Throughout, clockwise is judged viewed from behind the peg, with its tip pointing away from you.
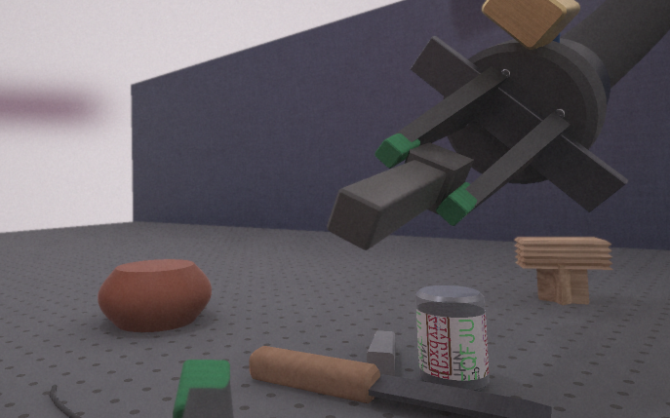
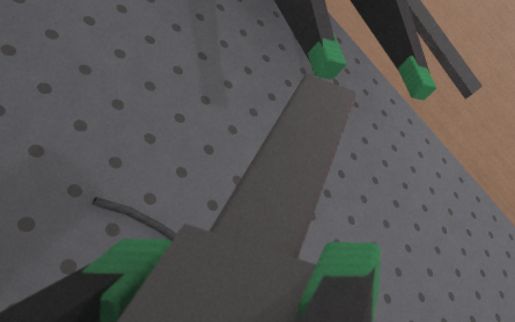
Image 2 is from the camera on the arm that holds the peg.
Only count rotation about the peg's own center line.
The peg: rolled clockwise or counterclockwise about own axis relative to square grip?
Clockwise
